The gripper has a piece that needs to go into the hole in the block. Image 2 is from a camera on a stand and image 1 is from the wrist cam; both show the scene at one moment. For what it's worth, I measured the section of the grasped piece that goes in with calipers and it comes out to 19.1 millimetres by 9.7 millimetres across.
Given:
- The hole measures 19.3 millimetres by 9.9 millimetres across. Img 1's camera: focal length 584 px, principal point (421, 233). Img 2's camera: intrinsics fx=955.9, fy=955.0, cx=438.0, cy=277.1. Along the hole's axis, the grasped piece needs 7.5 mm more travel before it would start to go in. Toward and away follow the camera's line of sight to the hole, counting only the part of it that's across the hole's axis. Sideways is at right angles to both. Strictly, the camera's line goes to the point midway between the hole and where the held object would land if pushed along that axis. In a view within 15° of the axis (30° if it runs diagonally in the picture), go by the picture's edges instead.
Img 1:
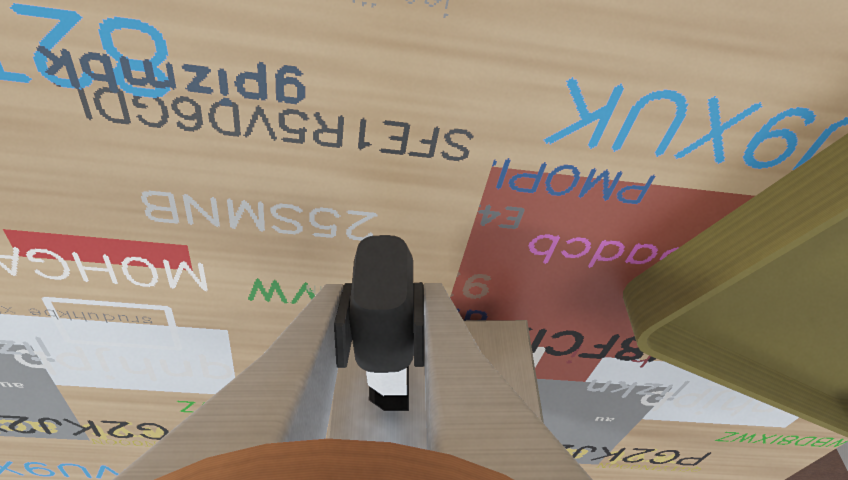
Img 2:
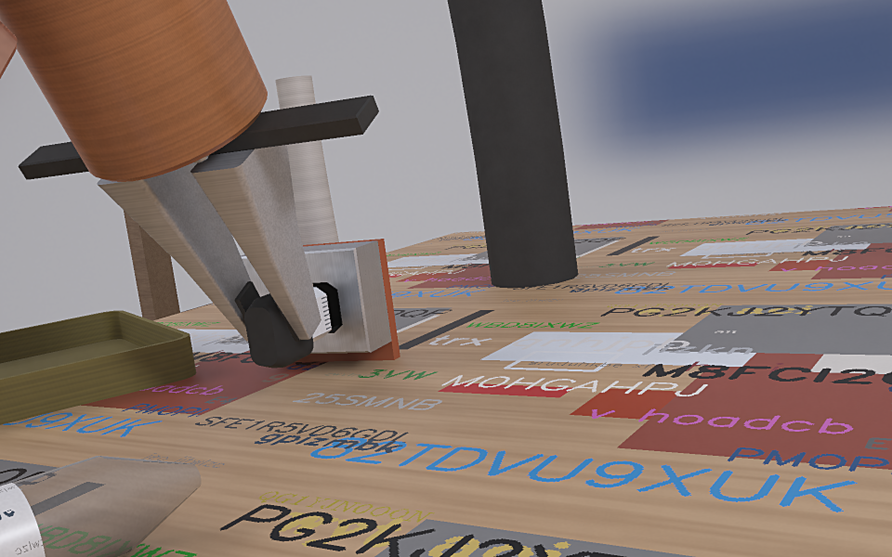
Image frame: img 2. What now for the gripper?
It's lined up and straight, so push it straight in.
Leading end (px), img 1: (388, 361)
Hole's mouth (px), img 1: (389, 376)
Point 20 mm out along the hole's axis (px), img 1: (386, 335)
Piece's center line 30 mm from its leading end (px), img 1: (382, 291)
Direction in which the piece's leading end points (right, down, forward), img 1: [0.00, 0.68, 0.73]
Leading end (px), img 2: (318, 312)
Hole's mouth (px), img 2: (328, 307)
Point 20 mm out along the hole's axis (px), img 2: (299, 319)
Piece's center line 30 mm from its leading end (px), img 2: (272, 331)
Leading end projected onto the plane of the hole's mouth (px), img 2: (328, 307)
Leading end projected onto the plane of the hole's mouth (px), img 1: (389, 376)
